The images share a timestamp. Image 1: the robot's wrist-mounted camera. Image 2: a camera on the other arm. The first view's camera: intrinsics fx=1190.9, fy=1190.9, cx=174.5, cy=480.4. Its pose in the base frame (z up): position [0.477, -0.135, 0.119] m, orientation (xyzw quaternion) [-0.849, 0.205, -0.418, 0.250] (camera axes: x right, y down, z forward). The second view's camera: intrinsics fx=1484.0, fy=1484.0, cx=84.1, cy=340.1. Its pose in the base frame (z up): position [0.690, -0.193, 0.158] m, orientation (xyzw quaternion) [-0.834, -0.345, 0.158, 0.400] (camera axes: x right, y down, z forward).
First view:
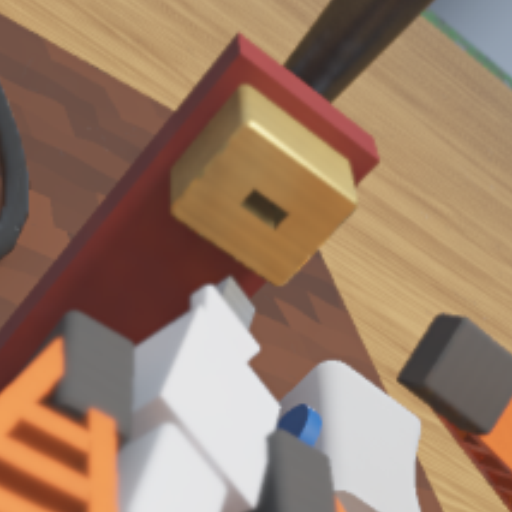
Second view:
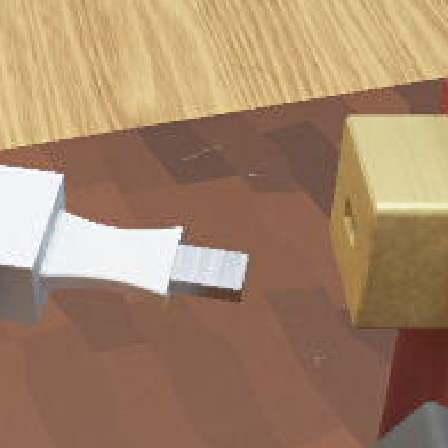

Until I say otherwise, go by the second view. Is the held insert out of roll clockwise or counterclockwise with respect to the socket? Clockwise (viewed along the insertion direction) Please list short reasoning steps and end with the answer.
Across its tip, its midline runs from (240, 296) to (248, 261)
Matched to the socket, that would run from (241, 292) to (248, 265)
So it's rolled about 13° clockwise
So: Clockwise

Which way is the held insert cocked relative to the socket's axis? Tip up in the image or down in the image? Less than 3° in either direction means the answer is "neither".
Down

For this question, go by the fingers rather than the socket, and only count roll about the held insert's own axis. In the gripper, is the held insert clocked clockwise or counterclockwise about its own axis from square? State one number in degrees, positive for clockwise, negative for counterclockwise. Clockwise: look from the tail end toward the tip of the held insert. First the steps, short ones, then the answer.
Across its tip, its midline runs from (240, 296) to (248, 261)
Square in the fingers, that would run from (241, 291) to (248, 265)
So it's rolled about 15° clockwise
So: 15

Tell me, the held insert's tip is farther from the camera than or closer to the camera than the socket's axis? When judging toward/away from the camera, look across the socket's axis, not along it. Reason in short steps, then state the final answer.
The second view: tip at (244, 278), socket at (349, 220)
The first view: tip at (235, 297), socket at (264, 209)
Let g be the gap along the axis, d the offset away from the second view's camera, and s the offset downward in the second view
s ≈ 6.5 mm
In the second view it looks 11.7 mm out along the axis: 0.98 g + 0.2 d = 11.7
In the first view it looks -4.9 mm across the axis (right is positive): -0.98 d - 0.18 s = -4.9
Solving: g = 11.2 mm, d = 3.8 mm
So: Farther

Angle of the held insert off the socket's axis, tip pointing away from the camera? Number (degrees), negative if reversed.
-12

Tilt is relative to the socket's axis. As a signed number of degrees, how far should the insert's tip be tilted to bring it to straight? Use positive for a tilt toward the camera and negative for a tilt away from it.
-12°

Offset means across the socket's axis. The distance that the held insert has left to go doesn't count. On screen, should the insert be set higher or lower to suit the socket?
higher

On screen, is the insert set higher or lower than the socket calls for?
lower

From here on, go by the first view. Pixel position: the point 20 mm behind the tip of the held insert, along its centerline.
(208, 367)

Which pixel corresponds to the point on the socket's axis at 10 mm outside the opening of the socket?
(269, 248)

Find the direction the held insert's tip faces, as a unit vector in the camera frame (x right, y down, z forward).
[0.20, -0.53, 0.82]

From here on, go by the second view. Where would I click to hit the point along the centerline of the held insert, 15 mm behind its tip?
(116, 259)

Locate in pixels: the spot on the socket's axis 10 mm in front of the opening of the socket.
(260, 220)

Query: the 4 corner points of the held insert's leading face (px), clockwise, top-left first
(248, 254), (248, 267), (240, 302), (241, 289)

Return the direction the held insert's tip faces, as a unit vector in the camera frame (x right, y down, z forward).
[0.97, 0.15, -0.17]

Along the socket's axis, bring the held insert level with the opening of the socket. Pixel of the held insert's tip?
(342, 278)

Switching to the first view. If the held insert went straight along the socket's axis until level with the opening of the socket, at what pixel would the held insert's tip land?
(232, 251)

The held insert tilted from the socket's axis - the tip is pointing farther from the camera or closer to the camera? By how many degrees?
10° farther
